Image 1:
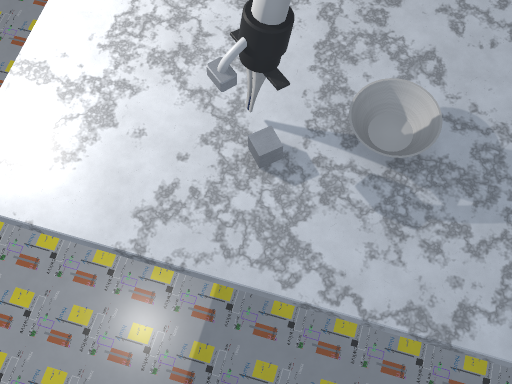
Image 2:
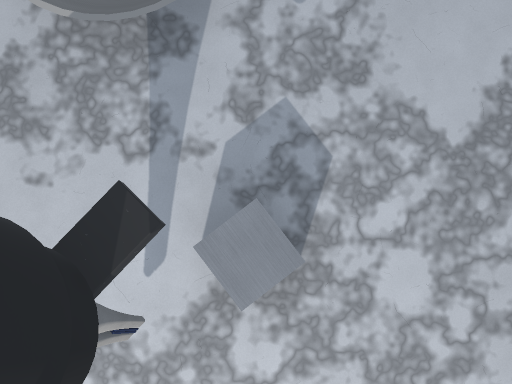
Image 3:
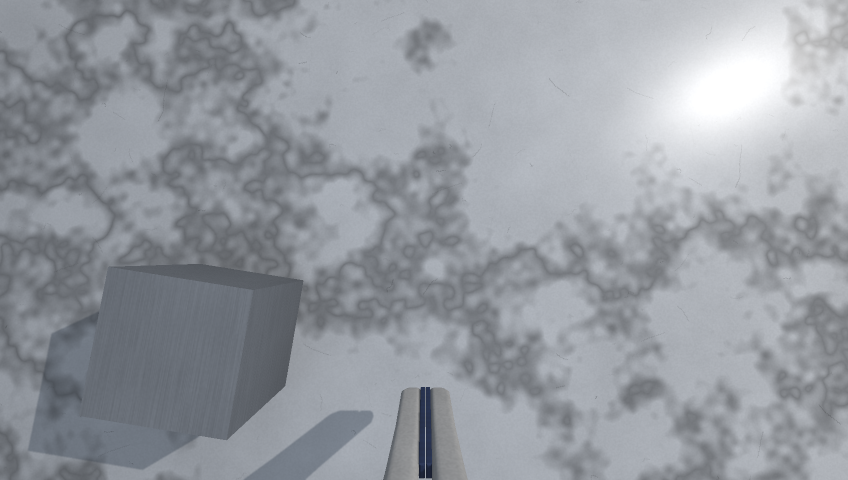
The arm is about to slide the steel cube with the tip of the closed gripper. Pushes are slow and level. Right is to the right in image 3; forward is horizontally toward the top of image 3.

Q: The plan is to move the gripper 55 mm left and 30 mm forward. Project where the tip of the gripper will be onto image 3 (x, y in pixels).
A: (259, 298)

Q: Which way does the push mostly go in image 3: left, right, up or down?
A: left

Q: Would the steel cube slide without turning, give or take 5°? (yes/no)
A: no
